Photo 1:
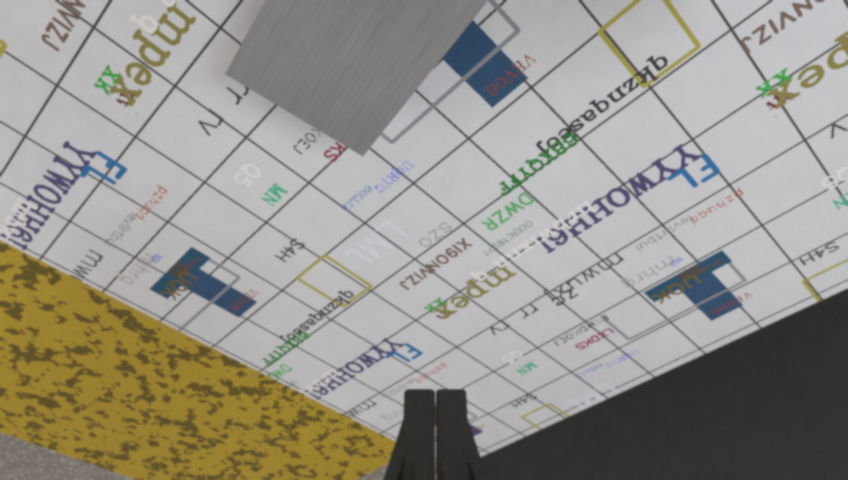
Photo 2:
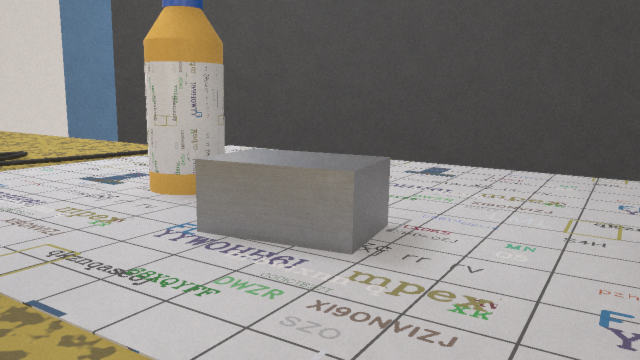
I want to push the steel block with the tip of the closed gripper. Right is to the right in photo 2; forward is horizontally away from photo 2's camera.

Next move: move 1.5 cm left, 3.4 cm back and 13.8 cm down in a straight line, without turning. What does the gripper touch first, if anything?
The steel block
